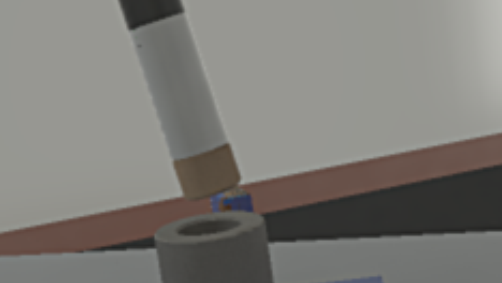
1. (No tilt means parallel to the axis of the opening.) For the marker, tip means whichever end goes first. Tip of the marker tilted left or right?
Right

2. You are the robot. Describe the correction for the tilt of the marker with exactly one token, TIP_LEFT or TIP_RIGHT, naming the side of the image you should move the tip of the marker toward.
TIP_LEFT

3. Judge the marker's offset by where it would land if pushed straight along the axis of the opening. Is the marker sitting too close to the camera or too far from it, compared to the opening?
Too close

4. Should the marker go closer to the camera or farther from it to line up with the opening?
Farther

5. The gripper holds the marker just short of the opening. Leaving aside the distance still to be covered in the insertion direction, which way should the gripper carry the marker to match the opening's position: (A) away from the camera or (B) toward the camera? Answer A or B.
A

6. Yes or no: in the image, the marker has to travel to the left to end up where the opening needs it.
Yes

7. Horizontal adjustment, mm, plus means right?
-2.8 mm
